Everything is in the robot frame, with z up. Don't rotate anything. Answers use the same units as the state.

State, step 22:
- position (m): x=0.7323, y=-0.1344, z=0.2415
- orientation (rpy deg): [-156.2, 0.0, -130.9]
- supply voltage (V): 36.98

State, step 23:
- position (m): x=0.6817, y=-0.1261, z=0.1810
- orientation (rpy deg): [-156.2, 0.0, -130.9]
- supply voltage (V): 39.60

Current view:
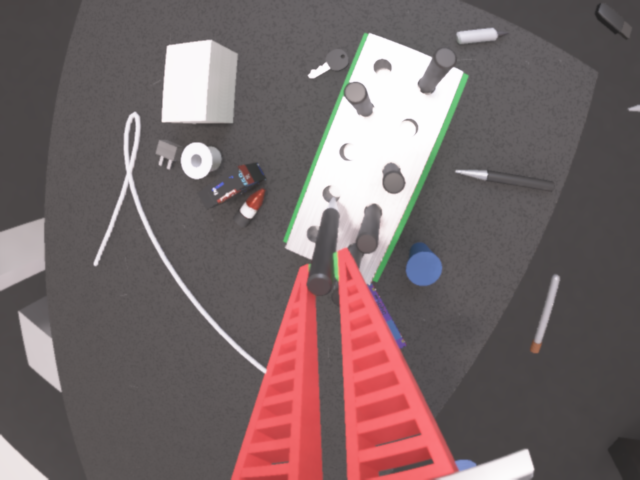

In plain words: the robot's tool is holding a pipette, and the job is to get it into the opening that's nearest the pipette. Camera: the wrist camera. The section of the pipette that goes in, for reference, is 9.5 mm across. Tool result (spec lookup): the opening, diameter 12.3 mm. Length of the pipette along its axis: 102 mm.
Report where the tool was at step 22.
x=0.7323, y=-0.1344, z=0.2415
